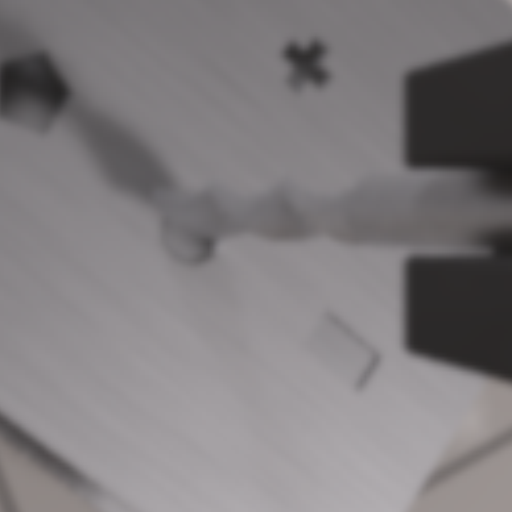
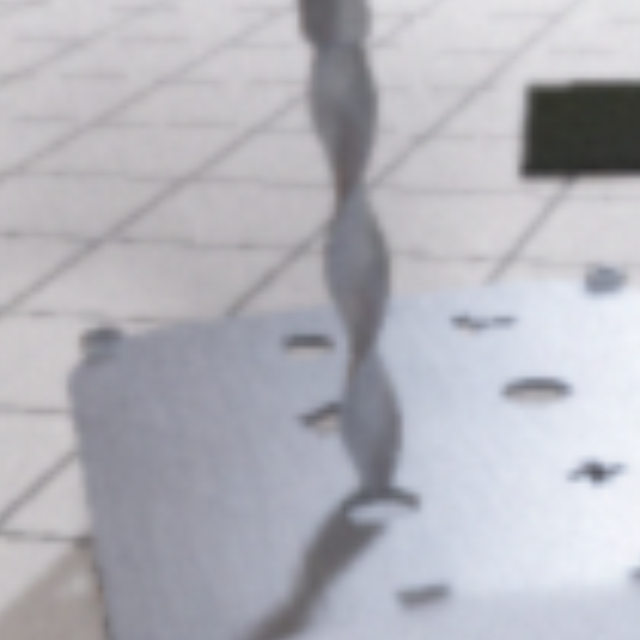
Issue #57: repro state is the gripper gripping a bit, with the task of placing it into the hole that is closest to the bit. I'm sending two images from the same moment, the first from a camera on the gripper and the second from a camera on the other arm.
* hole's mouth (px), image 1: (194, 227)
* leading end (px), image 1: (175, 206)
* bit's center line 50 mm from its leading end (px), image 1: (389, 209)
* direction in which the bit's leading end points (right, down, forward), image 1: [-0.49, -0.01, 0.87]
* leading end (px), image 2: (374, 480)
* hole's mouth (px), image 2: (380, 504)
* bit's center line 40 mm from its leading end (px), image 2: (343, 115)
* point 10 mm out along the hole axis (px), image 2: (373, 418)
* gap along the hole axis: 0.11 cm
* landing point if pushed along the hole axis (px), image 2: (375, 490)
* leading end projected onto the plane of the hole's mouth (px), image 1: (171, 206)
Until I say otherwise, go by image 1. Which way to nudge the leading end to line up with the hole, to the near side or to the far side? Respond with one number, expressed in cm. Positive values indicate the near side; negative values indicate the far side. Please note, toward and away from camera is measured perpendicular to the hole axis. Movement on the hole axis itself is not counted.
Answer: -0.28
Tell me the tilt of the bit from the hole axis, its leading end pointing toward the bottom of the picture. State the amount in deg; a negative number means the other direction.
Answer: -1
